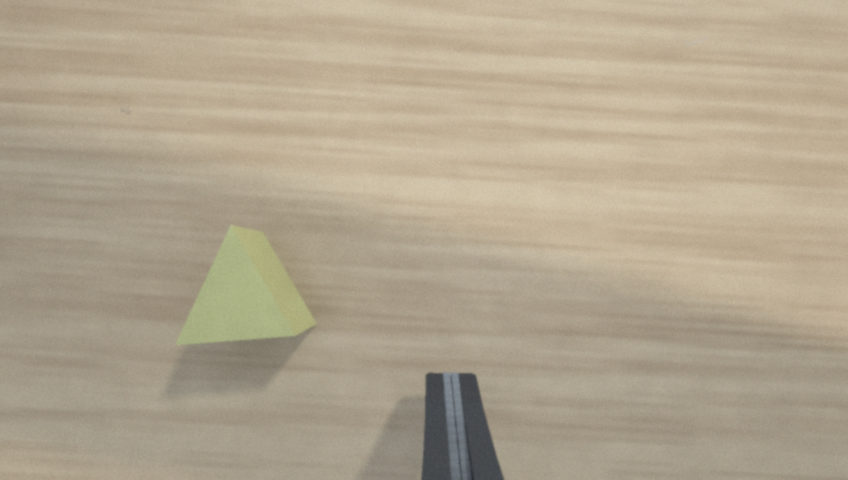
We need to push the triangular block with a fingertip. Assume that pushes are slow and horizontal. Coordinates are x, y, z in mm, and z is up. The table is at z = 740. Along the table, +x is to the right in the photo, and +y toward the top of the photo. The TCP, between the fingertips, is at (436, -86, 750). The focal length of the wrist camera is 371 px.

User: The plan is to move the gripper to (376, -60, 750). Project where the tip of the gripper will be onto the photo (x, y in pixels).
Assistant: (266, 298)

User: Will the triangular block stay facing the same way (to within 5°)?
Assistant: No
